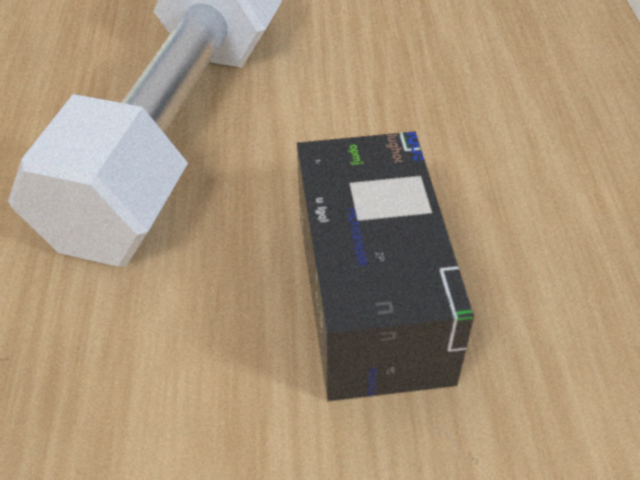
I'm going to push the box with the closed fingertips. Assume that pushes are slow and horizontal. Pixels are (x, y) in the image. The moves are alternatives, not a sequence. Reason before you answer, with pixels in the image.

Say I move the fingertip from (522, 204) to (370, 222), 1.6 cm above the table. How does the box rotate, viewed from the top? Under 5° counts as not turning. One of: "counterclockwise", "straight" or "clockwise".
Center of mass: (373, 259)
Looking along the push, its line passes 2.6 cm right of the center of mass.
Pushing on the right turns it counterclockwise.
Answer: counterclockwise

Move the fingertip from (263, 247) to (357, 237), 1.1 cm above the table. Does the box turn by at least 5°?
Center of mass: (373, 259)
Looking along the push, its line passes 2.3 cm left of the center of mass.
Pushing on the left turns it clockwise.
Answer: Yes.

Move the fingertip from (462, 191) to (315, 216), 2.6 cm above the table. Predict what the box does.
Center of mass: (373, 259)
Looking along the push, its line passes 2.6 cm right of the center of mass.
Pushing on the right turns it counterclockwise.
Answer: It slides, and turns counterclockwise by about 55° (seen from above).
